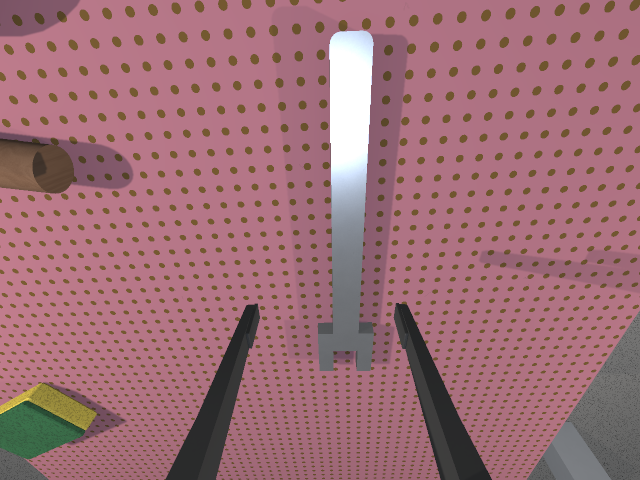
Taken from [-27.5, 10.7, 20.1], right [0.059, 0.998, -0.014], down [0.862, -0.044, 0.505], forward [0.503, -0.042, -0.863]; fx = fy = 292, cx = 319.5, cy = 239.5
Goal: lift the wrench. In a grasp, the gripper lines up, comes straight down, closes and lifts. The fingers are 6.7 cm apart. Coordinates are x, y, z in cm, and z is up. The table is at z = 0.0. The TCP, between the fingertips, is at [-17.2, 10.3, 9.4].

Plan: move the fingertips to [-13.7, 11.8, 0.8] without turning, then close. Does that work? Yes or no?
Yes

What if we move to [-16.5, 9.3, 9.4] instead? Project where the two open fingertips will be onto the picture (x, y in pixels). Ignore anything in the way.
[242, 320] and [374, 320]

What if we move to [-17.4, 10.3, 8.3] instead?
[262, 292] and [390, 291]

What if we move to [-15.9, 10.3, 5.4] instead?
[274, 281] and [379, 280]

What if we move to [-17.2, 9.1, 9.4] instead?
[235, 311] and [370, 310]

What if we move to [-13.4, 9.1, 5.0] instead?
[263, 306] and [360, 306]

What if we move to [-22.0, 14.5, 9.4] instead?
[343, 218] and [509, 217]

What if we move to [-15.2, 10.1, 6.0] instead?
[271, 294] and [377, 294]

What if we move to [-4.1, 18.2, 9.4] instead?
[399, 443] and [495, 443]
